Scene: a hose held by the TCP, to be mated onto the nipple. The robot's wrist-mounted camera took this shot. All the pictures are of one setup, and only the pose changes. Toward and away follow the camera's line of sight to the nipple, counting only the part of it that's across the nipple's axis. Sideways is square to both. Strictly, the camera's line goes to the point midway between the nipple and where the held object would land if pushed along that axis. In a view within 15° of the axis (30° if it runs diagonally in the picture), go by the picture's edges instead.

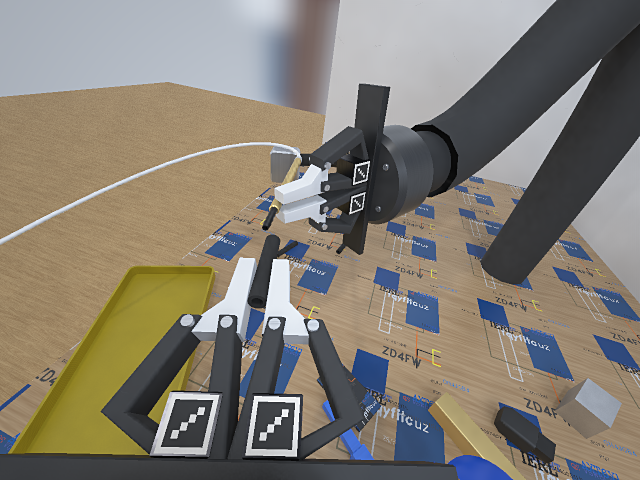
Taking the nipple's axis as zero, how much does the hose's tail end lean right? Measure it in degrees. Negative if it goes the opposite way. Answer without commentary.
+4.6
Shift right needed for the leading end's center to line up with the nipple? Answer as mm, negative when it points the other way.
-7
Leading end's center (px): [273, 240]
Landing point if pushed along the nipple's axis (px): [274, 238]

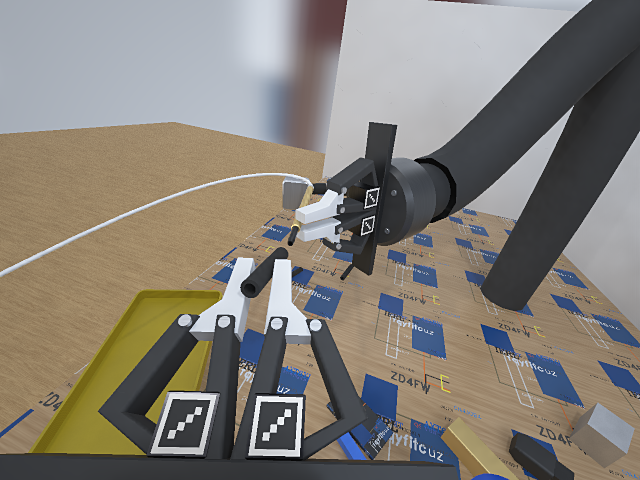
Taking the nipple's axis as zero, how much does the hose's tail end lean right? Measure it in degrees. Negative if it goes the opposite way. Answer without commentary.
-8.4
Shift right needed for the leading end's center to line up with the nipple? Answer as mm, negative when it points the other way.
+3
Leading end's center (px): [281, 253]
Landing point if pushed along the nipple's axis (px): [285, 244]

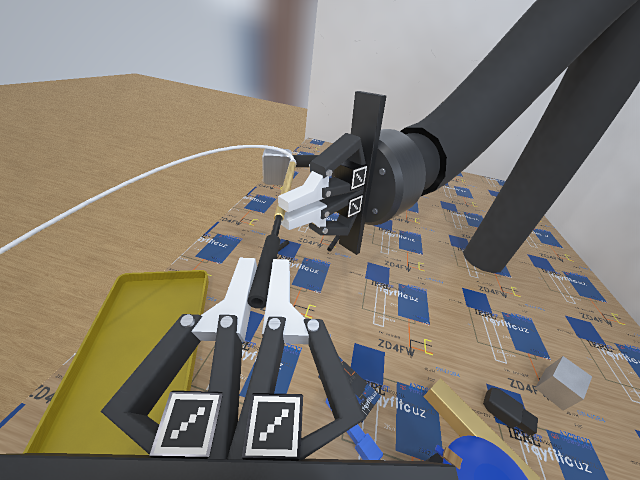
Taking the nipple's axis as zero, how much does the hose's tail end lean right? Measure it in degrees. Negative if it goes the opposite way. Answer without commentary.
0.0
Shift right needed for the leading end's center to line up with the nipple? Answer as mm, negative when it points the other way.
0
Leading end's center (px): [273, 240]
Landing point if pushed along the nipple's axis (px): [273, 237]

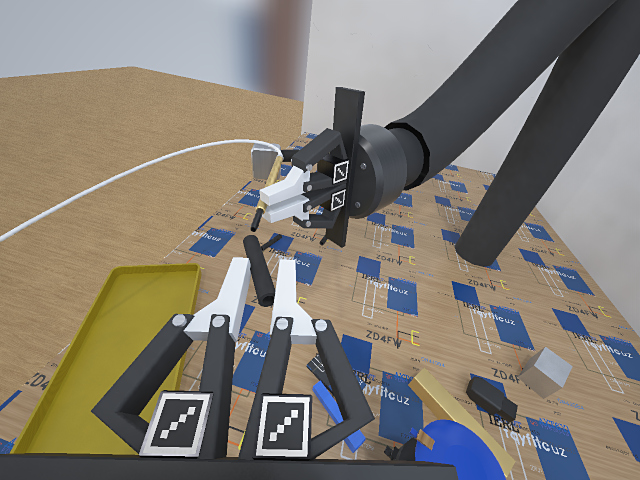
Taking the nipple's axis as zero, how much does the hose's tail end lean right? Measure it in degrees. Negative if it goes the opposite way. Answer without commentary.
+19.9
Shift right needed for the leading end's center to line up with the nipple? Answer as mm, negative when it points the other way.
-1
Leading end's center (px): [250, 240]
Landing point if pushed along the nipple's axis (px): [255, 228]
